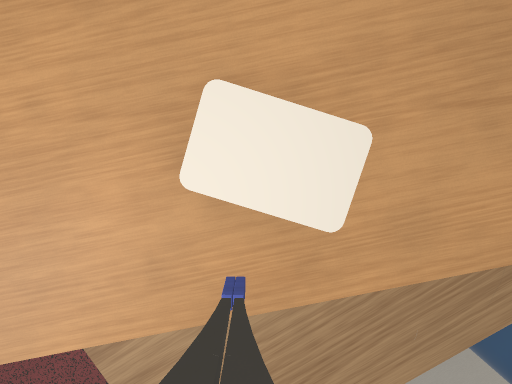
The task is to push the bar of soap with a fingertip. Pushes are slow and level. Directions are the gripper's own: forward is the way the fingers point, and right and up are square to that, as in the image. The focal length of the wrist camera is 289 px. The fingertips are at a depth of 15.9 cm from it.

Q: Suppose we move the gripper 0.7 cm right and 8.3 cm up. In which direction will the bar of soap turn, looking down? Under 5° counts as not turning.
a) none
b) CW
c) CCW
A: b

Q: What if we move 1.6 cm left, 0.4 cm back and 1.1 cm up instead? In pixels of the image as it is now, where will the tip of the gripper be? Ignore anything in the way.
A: [205, 266]

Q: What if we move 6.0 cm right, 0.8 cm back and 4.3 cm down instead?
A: [345, 367]

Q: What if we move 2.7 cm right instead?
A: [285, 283]

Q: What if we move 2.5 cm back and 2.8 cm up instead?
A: [232, 247]

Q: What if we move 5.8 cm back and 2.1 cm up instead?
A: [224, 295]
